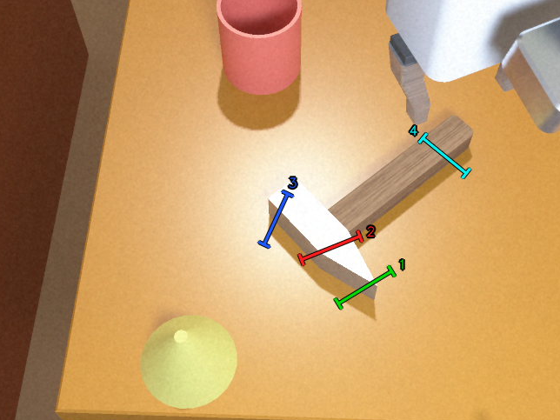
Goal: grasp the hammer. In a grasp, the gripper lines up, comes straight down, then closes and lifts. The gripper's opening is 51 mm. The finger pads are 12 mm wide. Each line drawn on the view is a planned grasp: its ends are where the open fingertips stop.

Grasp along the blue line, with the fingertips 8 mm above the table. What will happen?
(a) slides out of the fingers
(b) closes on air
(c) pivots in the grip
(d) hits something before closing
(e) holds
d
